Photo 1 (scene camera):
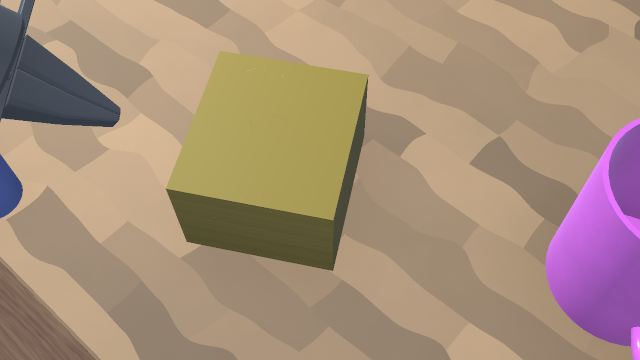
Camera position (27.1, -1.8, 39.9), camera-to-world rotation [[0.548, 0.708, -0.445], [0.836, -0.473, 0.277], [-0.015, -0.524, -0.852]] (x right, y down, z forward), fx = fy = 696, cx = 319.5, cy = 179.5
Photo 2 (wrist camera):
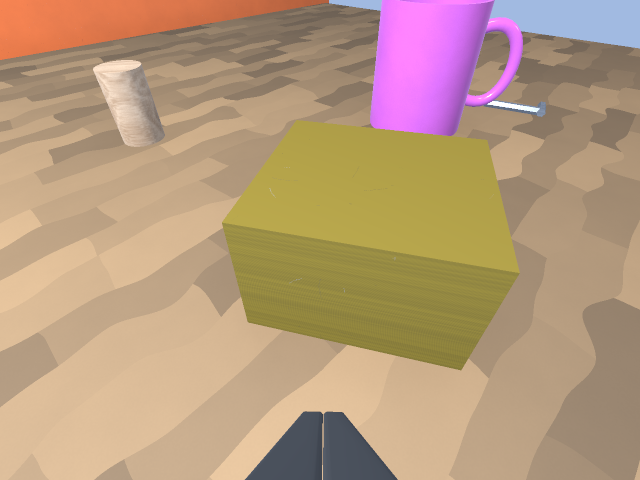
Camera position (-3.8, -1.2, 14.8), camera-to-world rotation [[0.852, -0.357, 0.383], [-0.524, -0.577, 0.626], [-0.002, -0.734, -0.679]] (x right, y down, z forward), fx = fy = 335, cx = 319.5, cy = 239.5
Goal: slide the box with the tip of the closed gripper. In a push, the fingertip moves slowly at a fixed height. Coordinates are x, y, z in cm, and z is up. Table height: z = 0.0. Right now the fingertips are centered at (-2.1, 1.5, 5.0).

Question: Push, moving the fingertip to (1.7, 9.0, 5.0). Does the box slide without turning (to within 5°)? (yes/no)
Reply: no

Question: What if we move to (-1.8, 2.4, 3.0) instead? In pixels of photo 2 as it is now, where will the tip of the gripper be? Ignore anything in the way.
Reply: (315, 416)
